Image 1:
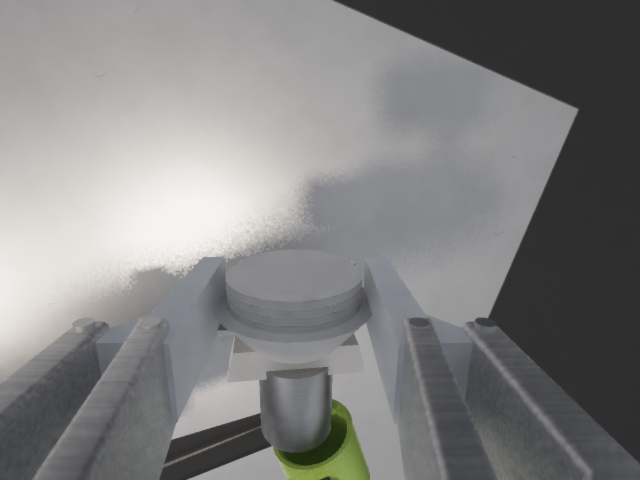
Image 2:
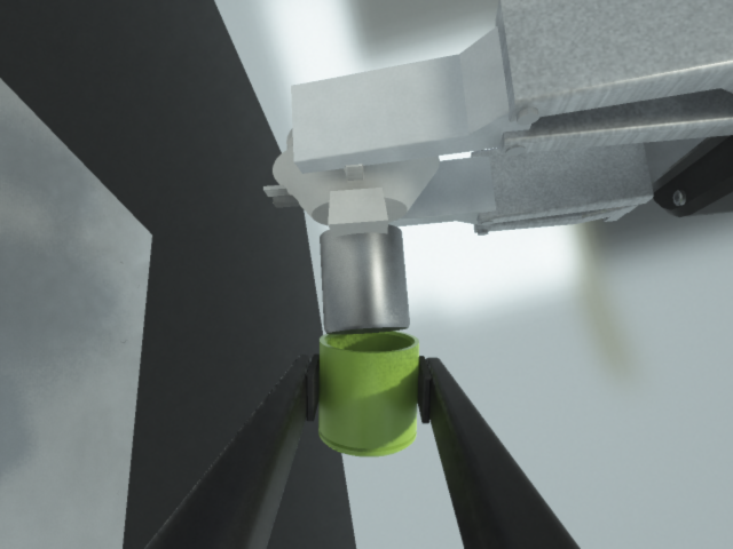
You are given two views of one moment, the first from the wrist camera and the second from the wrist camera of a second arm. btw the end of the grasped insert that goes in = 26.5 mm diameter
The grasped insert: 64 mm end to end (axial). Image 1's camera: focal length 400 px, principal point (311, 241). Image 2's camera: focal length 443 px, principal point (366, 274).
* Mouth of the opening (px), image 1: (312, 430)
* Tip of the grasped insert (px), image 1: (296, 426)
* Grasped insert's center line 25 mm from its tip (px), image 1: (295, 369)
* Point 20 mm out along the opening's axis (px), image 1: (297, 392)
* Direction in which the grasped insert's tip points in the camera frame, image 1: [0.00, 0.96, 0.29]
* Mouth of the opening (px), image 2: (369, 339)
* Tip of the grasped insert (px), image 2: (367, 331)
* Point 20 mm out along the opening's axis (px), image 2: (370, 277)
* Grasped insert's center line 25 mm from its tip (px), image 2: (362, 252)
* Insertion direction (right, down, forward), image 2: [-0.02, 0.99, 0.10]
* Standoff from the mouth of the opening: 0.0039 m
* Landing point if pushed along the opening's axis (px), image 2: (367, 343)
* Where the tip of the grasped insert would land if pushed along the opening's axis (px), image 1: (299, 433)

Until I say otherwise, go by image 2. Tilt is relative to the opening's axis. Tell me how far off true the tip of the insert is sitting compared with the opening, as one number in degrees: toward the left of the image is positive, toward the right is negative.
-5°

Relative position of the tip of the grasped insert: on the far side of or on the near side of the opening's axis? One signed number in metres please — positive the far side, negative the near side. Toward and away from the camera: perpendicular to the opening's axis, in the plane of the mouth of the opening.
-0.0050

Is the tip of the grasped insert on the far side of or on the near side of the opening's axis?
Near side

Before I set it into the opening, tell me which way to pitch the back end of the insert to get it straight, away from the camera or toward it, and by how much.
Toward the camera by 17°

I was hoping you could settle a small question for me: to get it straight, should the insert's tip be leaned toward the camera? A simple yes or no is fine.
No

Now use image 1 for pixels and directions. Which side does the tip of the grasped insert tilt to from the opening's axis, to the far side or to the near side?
Near side
